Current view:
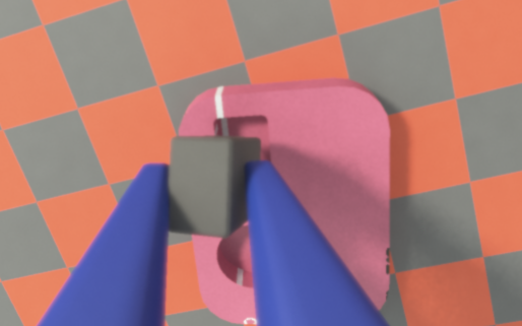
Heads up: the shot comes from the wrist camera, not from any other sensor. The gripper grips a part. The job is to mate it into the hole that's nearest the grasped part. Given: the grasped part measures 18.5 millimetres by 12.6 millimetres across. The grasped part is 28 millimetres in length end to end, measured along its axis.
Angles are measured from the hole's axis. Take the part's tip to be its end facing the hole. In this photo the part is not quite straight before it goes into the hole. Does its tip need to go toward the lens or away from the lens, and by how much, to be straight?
Toward the lens, 20°
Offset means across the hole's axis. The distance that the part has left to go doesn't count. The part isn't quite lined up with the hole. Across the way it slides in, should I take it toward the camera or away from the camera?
toward
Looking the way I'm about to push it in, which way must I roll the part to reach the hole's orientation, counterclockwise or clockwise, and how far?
Counterclockwise, 4°.
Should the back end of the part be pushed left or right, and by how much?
Right, 14°
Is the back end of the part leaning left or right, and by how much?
Left, 14°
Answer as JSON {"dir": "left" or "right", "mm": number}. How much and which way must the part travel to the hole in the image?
{"dir": "right", "mm": 1.4}
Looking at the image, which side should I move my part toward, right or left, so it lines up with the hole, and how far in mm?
Right, 1.4 mm
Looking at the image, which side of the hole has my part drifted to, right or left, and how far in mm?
Left, 1.4 mm
